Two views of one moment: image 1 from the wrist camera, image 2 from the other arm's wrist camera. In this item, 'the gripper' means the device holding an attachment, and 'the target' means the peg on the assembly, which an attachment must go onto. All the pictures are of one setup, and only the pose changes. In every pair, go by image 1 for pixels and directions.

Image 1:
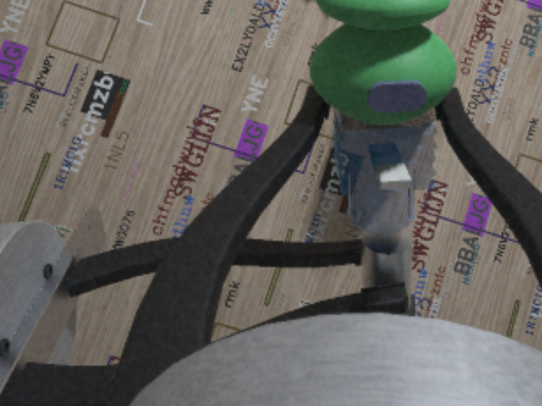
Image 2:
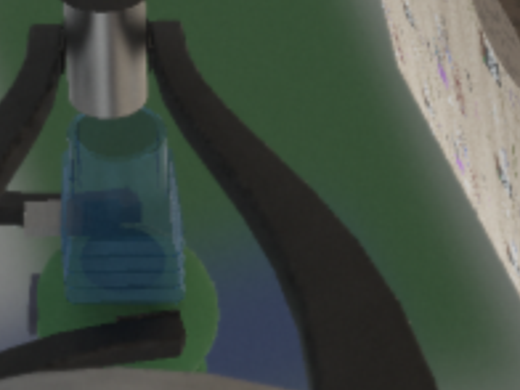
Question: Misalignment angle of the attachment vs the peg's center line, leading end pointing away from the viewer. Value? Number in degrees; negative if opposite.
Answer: -0.5
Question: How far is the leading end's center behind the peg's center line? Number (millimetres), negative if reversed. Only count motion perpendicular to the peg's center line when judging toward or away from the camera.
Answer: 1

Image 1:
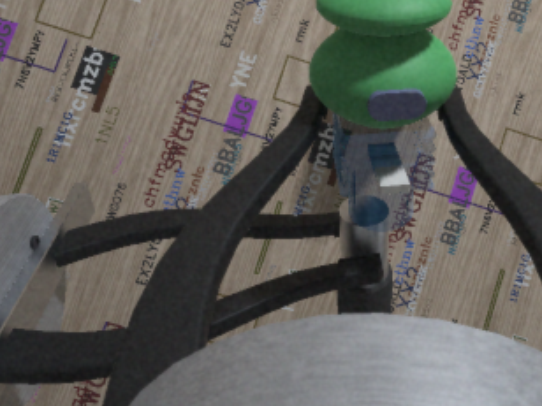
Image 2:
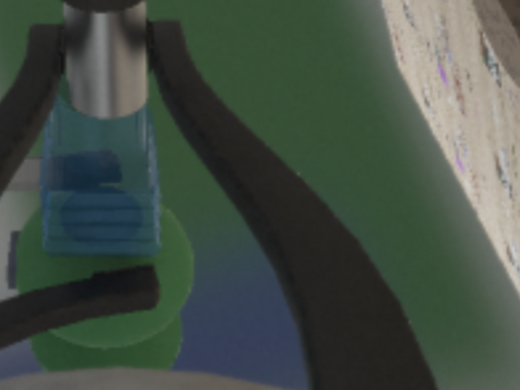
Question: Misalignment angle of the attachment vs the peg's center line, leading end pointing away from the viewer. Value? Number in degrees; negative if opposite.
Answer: 0.6
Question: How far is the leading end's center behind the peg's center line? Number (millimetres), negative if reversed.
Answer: -2

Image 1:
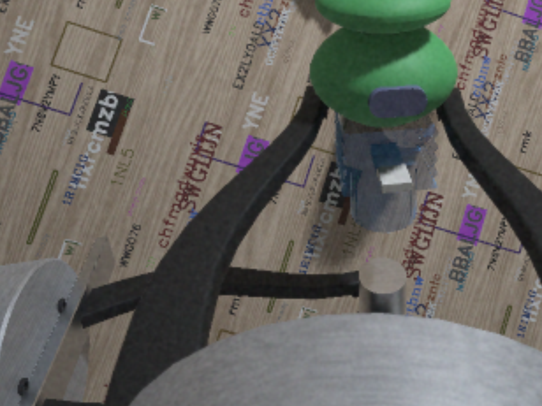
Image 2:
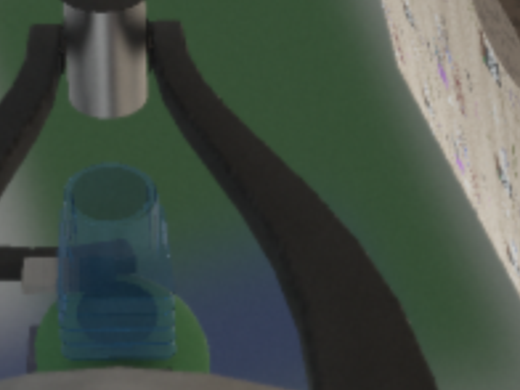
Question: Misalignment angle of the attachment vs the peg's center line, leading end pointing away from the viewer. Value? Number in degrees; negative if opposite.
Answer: -0.8
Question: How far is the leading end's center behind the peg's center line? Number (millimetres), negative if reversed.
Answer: 0

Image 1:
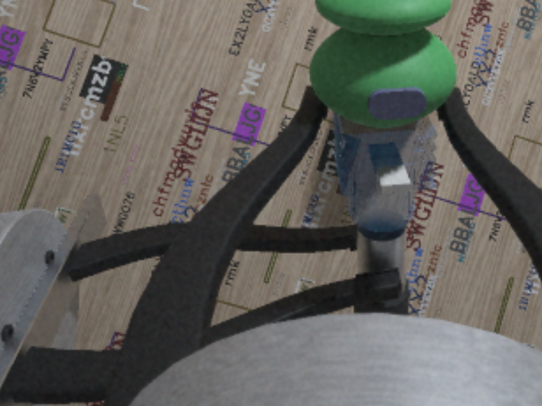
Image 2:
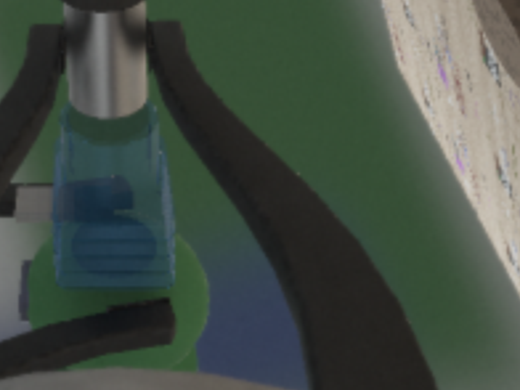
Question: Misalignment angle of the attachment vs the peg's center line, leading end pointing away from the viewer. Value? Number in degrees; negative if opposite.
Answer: 0.0
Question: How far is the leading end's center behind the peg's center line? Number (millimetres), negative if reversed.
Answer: 0

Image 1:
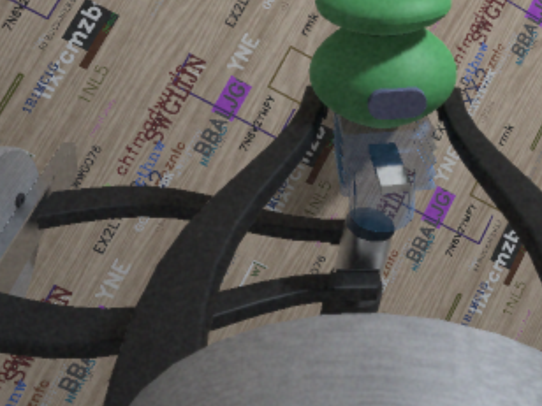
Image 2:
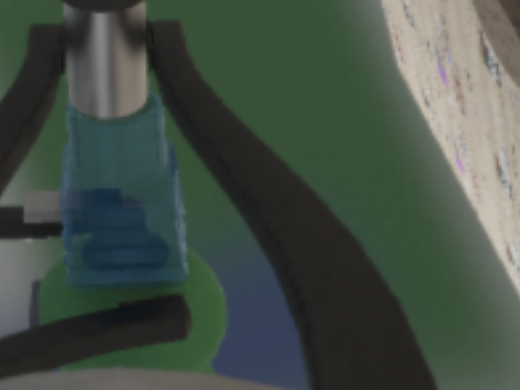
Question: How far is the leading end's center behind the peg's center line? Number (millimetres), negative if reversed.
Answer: 3
